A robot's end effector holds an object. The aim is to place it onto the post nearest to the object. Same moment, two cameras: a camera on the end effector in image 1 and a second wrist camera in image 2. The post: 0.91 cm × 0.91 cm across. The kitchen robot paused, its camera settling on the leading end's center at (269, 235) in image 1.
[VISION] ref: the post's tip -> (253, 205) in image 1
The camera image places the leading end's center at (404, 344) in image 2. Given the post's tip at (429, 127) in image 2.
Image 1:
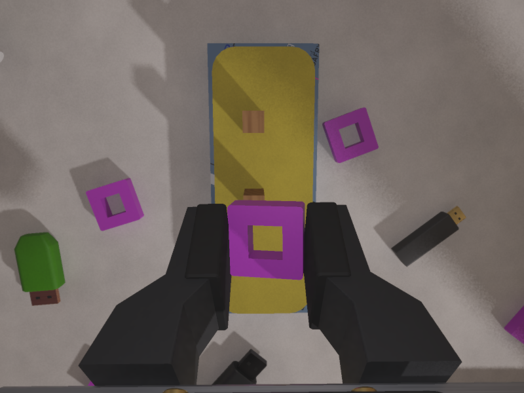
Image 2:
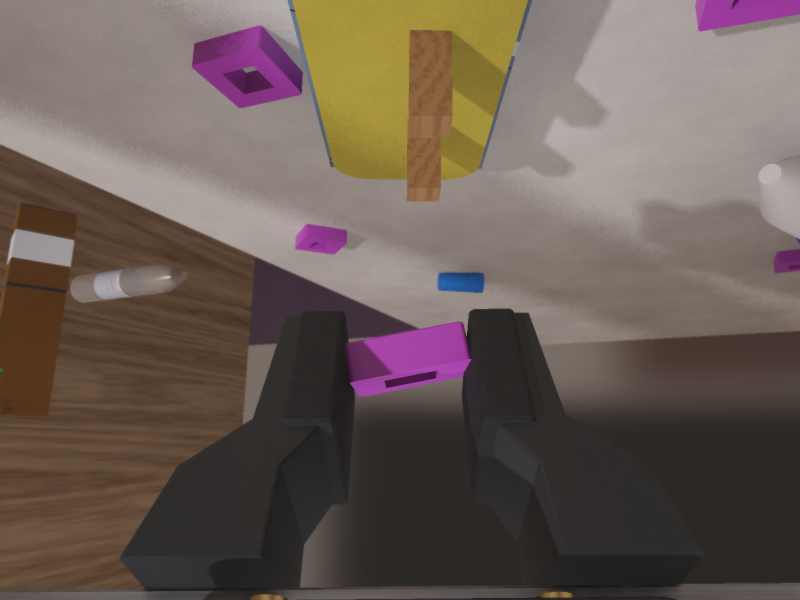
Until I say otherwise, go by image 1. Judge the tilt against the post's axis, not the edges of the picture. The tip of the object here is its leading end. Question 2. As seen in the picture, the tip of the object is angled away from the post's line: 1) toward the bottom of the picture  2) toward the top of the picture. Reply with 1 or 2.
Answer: 2
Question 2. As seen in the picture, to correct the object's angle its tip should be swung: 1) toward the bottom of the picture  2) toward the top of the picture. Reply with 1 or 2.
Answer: 1
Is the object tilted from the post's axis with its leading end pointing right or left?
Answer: Right
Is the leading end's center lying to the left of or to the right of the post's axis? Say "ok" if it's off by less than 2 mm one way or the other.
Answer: Right
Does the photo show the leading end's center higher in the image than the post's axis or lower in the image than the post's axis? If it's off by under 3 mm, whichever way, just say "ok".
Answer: ok
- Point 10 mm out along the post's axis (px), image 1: (253, 210)
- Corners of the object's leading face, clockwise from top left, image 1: (233, 199), (305, 201), (304, 270), (235, 266)
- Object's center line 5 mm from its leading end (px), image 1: (266, 240)
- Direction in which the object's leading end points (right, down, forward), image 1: [0.19, -0.21, 0.96]
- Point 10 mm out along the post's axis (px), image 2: (429, 170)
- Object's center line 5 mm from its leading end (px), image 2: (409, 369)
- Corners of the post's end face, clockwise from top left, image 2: (408, 115), (452, 116), (449, 138), (408, 137)
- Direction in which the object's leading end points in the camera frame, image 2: [-0.19, -0.94, 0.28]
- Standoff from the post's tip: 47.3 mm
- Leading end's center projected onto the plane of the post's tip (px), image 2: (406, 126)
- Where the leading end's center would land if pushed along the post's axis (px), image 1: (265, 206)
